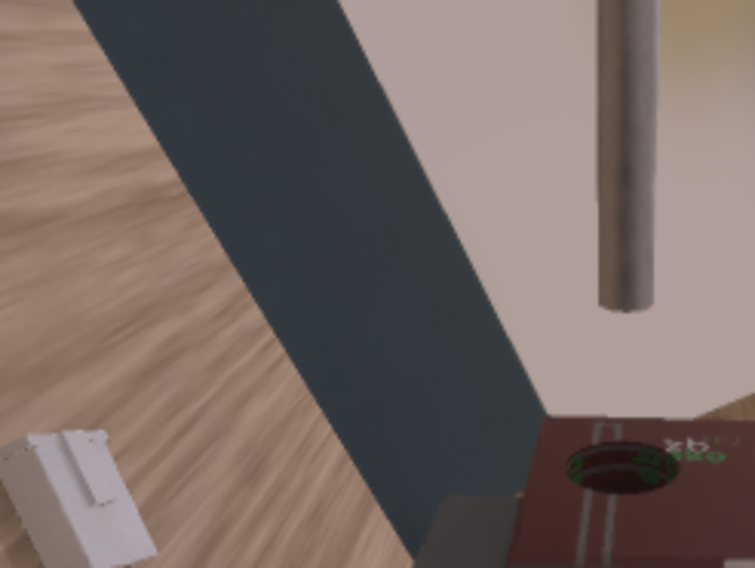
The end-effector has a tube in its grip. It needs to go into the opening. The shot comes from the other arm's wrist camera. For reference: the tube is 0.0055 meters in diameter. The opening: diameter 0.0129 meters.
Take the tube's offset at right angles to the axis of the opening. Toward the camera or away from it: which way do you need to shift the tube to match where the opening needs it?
Away
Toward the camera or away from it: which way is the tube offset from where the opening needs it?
Toward
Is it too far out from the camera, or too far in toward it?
Too far in toward the camera, 1.8 mm.
